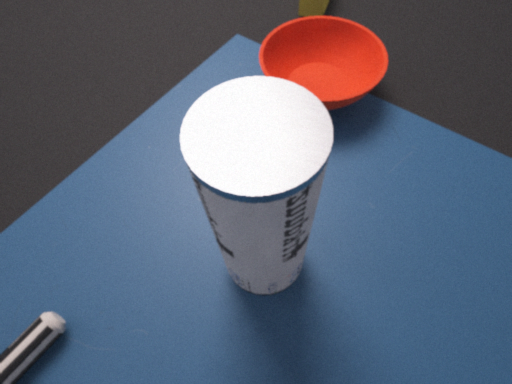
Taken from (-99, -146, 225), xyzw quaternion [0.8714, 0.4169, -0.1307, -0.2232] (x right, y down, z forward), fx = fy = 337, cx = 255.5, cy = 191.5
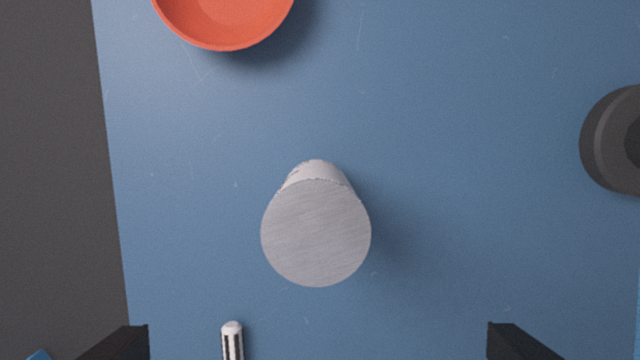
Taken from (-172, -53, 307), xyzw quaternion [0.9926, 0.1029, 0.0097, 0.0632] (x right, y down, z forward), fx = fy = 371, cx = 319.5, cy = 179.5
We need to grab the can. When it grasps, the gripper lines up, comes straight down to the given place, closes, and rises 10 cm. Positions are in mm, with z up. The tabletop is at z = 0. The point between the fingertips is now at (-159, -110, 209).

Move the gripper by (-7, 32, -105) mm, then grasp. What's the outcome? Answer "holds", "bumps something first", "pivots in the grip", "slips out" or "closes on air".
slips out

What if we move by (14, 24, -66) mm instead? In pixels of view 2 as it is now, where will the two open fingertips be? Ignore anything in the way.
(254, 217) and (465, 216)

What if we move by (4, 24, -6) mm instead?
(186, 254) and (512, 253)
